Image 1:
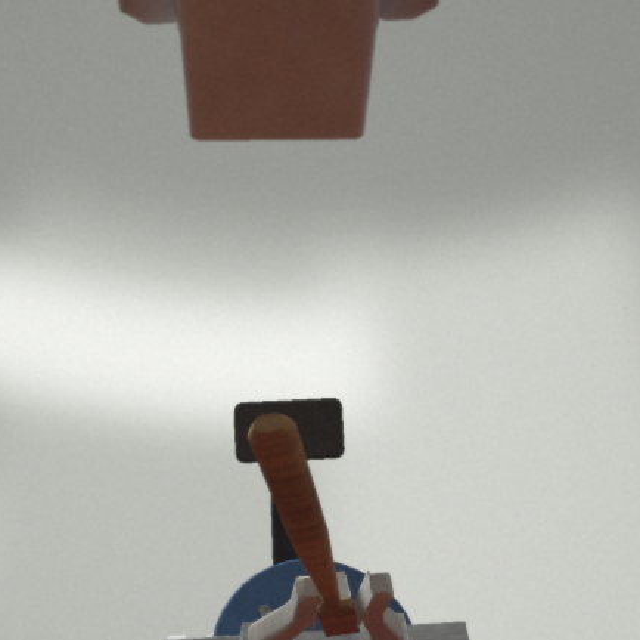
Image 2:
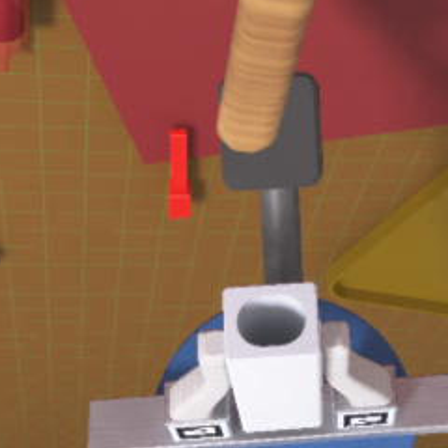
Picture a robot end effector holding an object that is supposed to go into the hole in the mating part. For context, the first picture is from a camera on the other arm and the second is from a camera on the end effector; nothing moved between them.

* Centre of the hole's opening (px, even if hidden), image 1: [276, 94]
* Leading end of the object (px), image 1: [268, 422]
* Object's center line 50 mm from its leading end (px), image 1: [305, 525]
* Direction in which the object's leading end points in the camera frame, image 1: [-0.22, -0.49, -0.84]
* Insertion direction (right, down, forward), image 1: [-0.04, -0.51, -0.86]
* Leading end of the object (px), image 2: [244, 141]
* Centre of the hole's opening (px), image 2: [271, 320]
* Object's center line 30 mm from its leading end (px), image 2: [267, 38]
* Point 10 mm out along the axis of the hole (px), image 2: [269, 304]
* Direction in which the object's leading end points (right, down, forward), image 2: [-0.20, 0.47, 0.86]
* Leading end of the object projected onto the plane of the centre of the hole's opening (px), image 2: [265, 298]
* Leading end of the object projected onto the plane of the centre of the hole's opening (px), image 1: [268, 123]
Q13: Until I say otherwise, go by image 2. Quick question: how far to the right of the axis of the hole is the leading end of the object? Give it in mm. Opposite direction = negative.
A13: -1
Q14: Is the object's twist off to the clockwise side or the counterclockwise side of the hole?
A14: clockwise
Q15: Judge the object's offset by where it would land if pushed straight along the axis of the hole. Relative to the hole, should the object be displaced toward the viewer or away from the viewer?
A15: Toward the viewer
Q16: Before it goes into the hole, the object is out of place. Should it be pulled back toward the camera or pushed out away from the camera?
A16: Pulled back
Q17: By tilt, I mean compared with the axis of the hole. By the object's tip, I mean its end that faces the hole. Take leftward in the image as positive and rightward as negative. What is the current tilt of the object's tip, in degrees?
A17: 10°
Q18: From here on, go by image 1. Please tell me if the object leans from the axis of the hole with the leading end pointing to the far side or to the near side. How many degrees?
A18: Near side, 1°
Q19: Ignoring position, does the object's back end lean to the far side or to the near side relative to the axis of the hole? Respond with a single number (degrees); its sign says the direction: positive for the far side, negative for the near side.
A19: 1
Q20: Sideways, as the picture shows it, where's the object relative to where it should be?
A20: Too far left
